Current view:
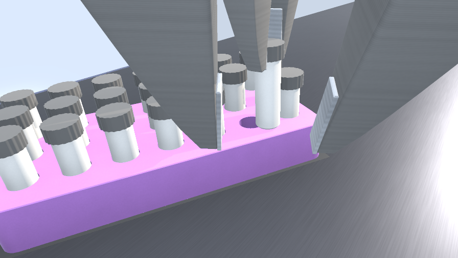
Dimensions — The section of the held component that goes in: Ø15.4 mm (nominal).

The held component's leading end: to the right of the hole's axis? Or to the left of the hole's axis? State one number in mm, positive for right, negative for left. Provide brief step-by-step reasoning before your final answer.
Tip at (267, 124), hole at (251, 122)
Gap along the axis ≈ 1.3 mm
Pushed straight in, it lands at (267, 125)
Its miss has a component of 16.4 px right
Scale that way ≈ 1.55 px/mm
Offset = 16.4 / 1.55 = 10.6 mm
Answer: 10.6
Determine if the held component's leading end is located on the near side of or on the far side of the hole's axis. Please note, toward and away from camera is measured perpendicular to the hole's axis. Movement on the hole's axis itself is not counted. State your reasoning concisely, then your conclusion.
Tip at (267, 124), hole at (251, 122)
Gap along the axis ≈ 1.3 mm
Pushed straight in, it lands at (267, 125)
Its miss has a component of 3.9 px to the near side
Scale that way ≈ 0.75 px/mm
Offset = 3.9 / 0.75 = 5.2 mm
Answer: near side
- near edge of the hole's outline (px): (251, 128)
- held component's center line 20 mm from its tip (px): (267, 95)
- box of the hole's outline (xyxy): [239, 116, 263, 128]
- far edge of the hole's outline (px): (251, 116)
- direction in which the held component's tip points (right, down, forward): [0.06, 0.86, 0.50]
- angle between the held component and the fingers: 0 deg
